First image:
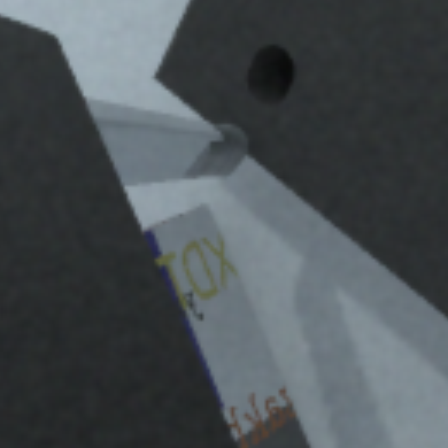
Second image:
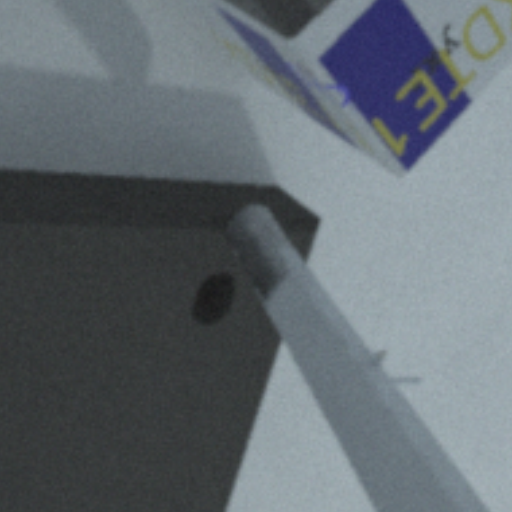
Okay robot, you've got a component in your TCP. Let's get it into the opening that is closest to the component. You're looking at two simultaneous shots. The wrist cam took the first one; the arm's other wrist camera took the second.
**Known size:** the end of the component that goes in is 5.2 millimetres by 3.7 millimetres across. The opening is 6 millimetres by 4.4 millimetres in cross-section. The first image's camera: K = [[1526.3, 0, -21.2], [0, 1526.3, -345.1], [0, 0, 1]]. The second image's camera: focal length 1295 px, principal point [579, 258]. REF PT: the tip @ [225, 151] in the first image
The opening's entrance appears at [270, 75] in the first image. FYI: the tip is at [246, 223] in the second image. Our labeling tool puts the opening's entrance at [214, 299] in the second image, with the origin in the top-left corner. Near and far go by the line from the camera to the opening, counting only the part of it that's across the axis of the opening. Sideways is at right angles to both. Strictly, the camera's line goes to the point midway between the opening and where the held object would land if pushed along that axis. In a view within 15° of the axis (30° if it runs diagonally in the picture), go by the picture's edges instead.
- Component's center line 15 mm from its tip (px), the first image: [159, 149]
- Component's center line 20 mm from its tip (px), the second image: [340, 371]
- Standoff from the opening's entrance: 0.9 mm
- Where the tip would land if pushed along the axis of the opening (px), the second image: [241, 219]
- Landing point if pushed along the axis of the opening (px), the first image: [230, 149]
